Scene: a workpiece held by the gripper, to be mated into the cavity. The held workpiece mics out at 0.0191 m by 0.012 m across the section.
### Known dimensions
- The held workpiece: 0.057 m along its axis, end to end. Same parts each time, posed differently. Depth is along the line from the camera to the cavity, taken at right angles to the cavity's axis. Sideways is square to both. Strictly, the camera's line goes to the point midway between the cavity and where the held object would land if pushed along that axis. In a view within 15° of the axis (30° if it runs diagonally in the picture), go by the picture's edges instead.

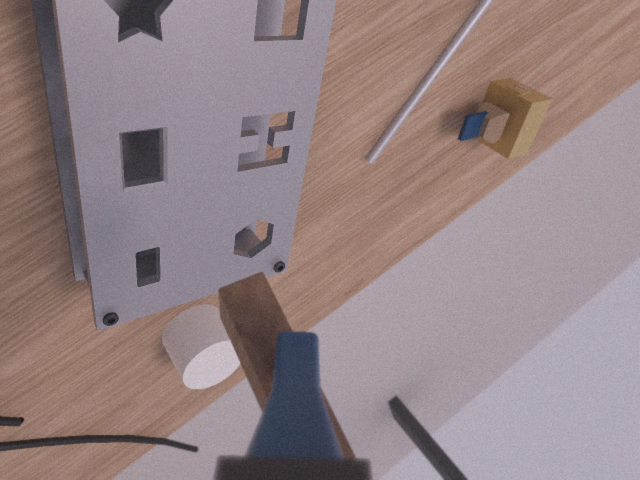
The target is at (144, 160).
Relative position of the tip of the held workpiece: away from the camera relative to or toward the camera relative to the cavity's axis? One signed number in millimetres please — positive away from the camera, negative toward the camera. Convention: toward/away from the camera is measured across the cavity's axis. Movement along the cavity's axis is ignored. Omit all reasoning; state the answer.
-0.4
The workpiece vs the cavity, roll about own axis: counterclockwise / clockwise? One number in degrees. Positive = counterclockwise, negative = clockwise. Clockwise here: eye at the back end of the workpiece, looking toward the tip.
13.5
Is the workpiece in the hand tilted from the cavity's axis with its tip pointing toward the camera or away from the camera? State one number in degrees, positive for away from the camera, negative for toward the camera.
-16.3
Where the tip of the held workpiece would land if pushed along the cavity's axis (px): (142, 160)

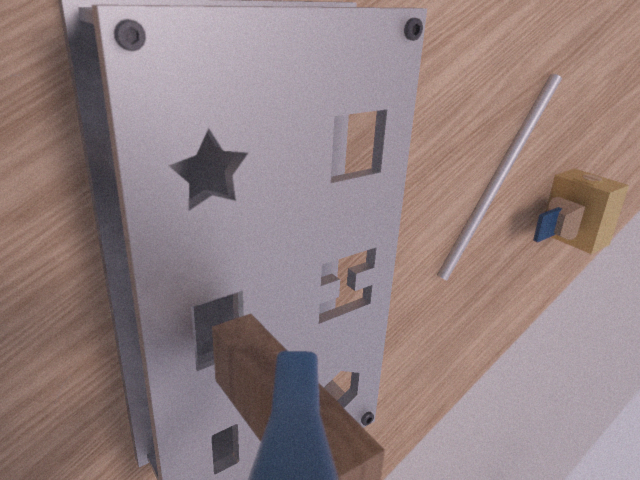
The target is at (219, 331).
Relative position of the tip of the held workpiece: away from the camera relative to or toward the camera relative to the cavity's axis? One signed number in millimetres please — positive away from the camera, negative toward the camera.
0.0
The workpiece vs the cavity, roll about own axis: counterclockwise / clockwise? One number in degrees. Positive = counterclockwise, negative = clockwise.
0.0
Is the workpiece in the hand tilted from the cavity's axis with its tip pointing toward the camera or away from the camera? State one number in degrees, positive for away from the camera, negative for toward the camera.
0.0
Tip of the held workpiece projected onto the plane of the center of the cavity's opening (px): (219, 331)

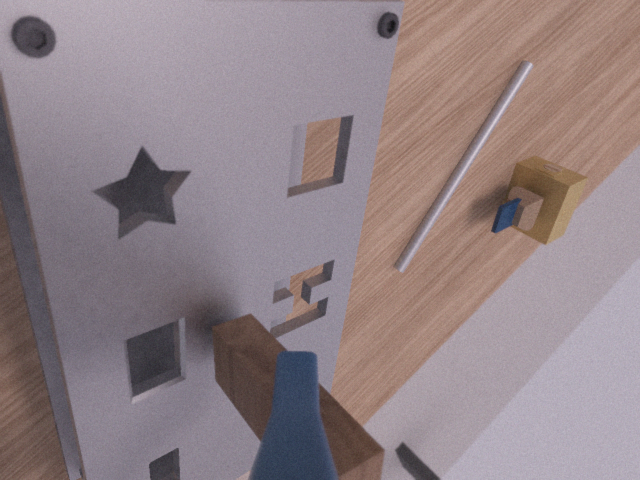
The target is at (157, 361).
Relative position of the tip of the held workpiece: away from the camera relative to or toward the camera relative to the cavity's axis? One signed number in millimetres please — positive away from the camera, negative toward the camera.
10.6
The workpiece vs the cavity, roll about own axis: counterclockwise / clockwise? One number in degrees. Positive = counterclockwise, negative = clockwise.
0.0
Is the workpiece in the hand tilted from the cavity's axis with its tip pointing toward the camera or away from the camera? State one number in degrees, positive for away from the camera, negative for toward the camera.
8.0
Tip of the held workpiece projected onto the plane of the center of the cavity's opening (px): (225, 338)

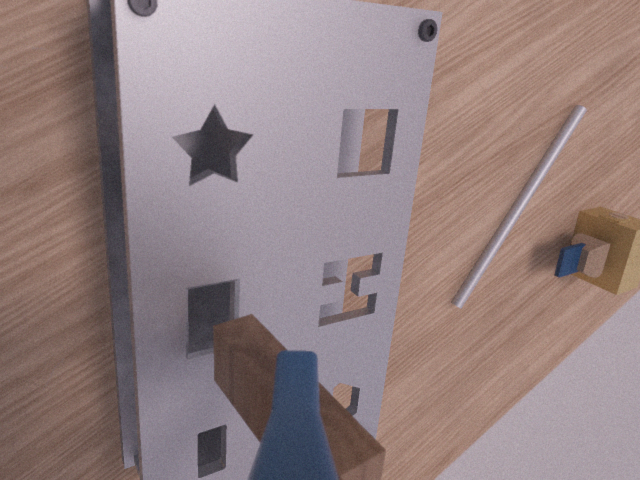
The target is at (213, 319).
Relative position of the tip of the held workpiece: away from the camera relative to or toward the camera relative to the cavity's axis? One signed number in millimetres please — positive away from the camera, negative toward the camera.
6.3
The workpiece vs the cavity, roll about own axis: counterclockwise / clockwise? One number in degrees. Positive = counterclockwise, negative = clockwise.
2.6
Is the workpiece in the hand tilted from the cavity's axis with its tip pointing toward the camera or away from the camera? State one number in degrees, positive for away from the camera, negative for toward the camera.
-5.0
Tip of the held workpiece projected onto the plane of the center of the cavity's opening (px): (222, 333)

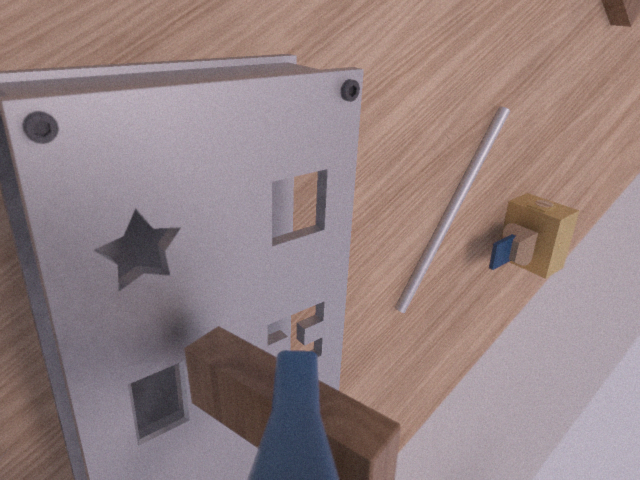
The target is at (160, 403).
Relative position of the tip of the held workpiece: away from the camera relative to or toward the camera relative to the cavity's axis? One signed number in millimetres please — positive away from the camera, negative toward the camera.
-10.4
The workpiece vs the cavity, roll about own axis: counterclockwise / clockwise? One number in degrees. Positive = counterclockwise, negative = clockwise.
1.6
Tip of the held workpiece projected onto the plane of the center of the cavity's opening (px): (189, 347)

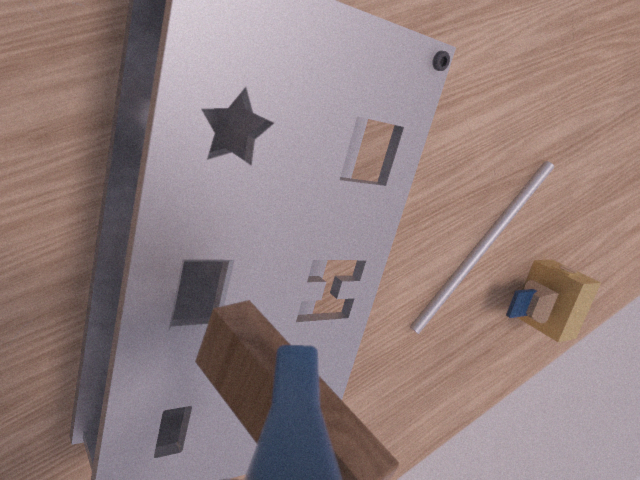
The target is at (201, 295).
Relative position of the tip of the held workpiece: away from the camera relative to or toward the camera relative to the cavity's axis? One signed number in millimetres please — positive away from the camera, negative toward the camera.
1.7
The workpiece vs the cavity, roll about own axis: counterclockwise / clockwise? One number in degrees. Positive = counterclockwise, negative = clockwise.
1.5
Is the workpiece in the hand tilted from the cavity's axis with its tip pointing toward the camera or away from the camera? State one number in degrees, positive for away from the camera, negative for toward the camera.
-17.0
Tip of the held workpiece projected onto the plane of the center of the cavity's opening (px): (200, 302)

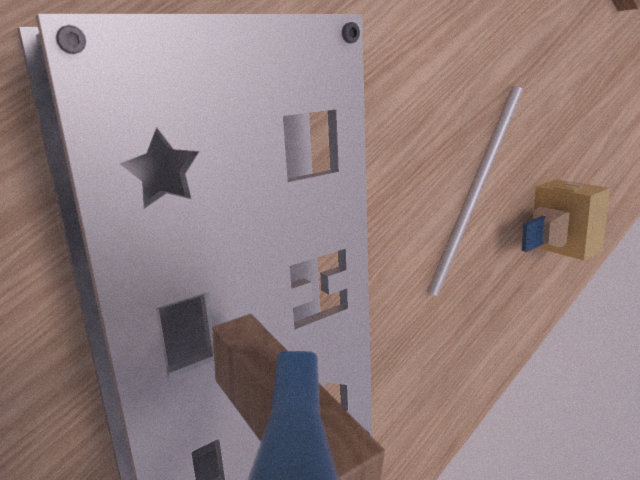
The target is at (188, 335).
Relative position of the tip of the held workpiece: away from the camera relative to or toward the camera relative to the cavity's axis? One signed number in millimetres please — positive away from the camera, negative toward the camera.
4.7
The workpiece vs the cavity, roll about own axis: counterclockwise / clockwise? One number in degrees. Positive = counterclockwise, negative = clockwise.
0.0
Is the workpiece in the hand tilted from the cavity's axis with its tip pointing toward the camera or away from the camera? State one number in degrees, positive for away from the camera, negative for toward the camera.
-7.8
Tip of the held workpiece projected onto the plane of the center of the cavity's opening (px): (212, 328)

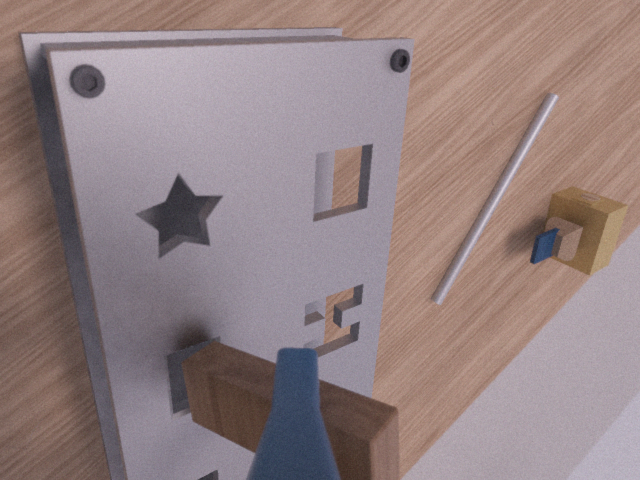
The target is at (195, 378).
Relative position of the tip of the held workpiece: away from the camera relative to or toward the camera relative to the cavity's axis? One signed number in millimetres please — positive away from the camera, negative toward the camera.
-1.5
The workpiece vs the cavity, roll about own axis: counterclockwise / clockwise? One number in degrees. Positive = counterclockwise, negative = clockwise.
0.0
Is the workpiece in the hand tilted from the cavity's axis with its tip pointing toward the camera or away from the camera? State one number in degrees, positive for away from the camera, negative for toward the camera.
1.4
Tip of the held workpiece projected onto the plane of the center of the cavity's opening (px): (197, 373)
